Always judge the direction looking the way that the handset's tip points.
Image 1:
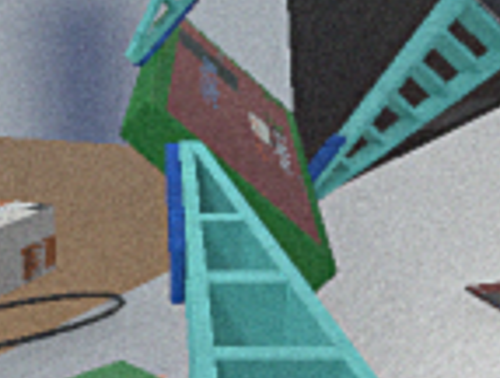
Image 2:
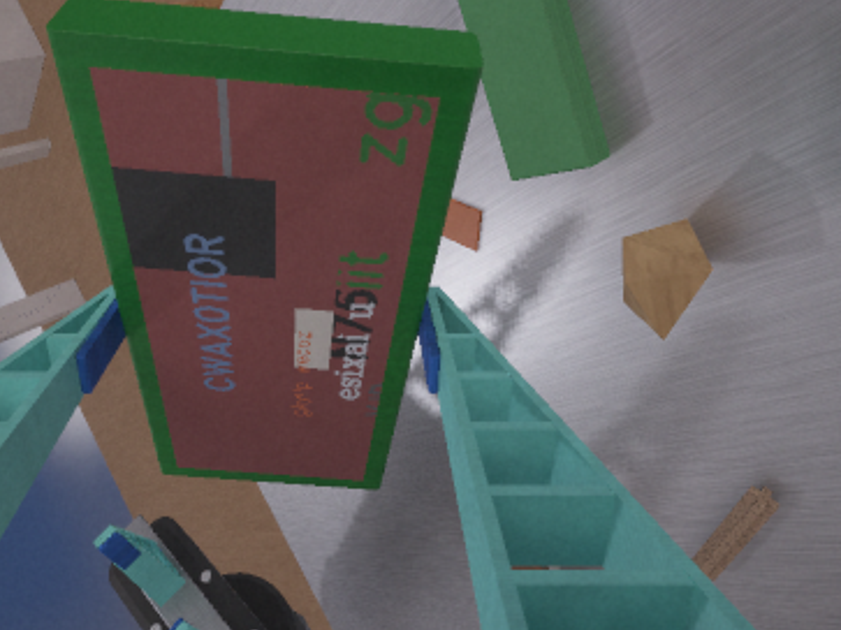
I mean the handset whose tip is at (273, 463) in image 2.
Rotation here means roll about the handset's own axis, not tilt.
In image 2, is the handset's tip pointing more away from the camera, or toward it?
Away
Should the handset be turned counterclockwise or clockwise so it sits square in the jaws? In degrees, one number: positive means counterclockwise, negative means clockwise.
2
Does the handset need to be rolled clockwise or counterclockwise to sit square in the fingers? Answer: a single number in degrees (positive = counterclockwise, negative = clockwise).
2
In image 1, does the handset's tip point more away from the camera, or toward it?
Toward
